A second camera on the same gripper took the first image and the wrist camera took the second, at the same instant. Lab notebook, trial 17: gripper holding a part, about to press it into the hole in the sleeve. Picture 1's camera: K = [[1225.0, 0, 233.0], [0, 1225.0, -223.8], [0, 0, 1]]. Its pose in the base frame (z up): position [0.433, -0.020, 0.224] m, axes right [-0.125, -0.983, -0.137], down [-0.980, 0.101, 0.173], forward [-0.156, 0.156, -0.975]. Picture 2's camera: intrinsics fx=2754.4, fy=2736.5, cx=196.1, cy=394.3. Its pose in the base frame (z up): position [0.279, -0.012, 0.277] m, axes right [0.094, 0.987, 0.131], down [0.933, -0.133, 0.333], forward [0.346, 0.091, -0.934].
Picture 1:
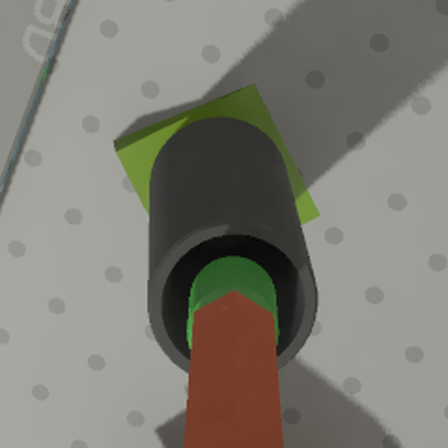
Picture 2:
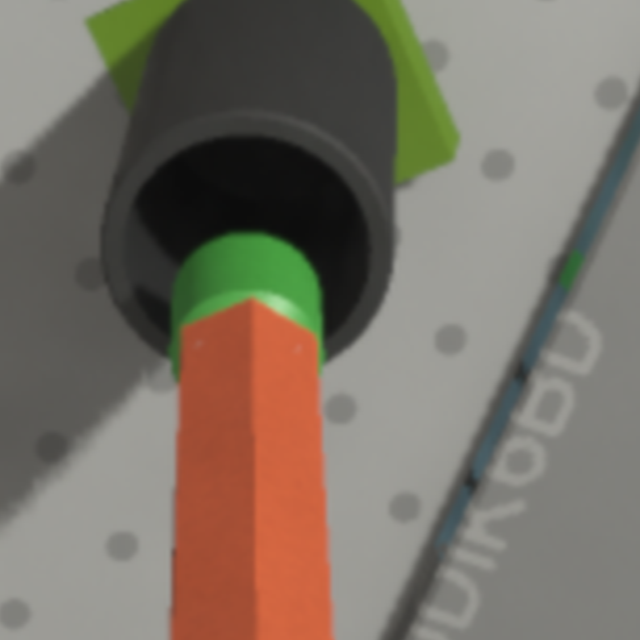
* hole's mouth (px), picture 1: [233, 304]
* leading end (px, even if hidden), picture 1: [232, 296]
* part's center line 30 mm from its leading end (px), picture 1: [232, 419]
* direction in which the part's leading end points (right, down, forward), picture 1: [0.00, 0.00, 1.00]
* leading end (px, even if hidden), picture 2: [246, 293]
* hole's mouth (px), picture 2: [246, 251]
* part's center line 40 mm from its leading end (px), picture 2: [248, 588]
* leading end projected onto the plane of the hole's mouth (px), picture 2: [247, 280]
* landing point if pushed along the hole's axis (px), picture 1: [231, 286]

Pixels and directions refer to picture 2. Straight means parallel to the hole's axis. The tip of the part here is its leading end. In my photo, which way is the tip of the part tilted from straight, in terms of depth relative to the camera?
Toward the camera

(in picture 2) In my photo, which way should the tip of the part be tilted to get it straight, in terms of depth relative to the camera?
Away from the camera

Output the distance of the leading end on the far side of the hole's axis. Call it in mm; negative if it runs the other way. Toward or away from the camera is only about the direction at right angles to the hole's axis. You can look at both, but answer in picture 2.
+2.3

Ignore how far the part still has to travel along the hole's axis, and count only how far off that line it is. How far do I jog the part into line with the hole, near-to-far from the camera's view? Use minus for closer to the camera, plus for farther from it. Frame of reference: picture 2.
-2.3 mm

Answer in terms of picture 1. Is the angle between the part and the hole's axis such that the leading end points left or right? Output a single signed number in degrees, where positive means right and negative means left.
+3.0
